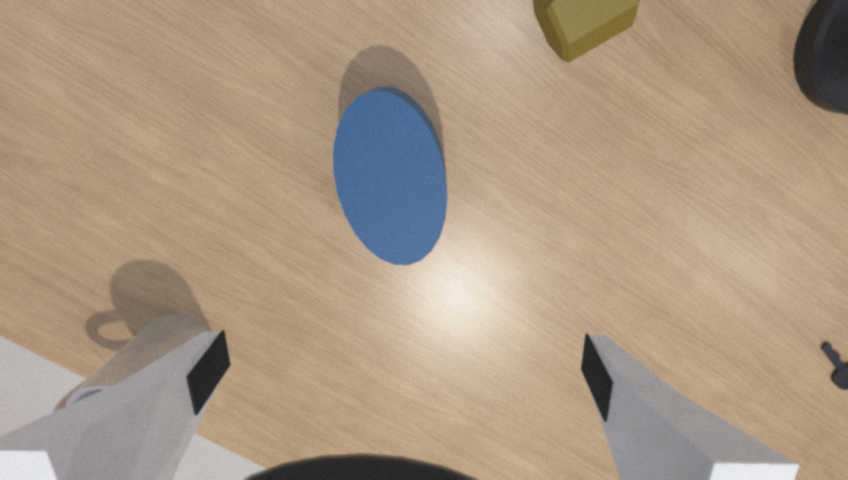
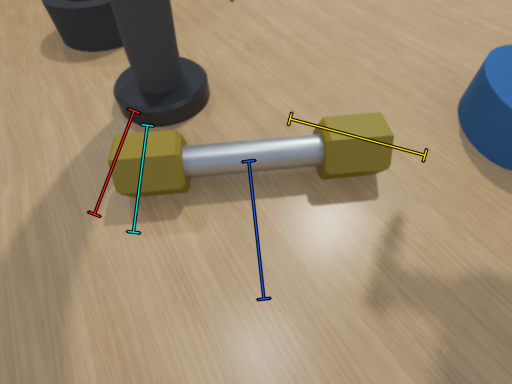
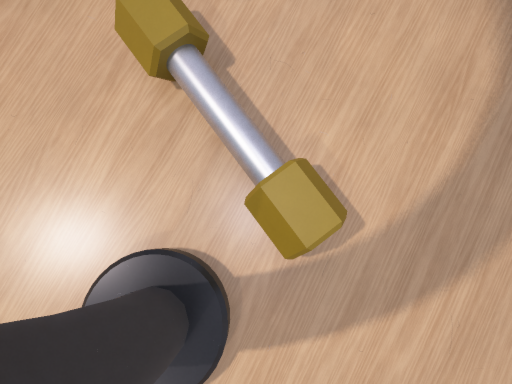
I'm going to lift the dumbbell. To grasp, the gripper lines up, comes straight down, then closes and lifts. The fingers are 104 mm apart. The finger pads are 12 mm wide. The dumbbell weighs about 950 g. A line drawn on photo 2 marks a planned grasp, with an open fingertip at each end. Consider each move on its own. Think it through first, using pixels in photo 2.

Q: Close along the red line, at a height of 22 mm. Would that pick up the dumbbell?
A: Open fingertips: (94, 214) and (133, 110)
Way in: clear.
The fingers overlap it by 19 mm from their tips.
They meet a corner or a slope.
That's too steep for friction to hold.
Answer: No.

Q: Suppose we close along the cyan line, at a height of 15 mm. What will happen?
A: Open fingertips: (147, 125) and (133, 232)
Way in: clear.
The fingers overlap it by 27 mm from their tips.
Width at the pads: 48 mm
Once gripped, the pads press on it head-on.
Weight: about 950 g
Center of mass: (253, 155), 85 mm horizontally from the middle of where it's gripped
That's more twist than the pads can resist.
Answer: It swings in the fingers, since they grip too far from its center of mass.
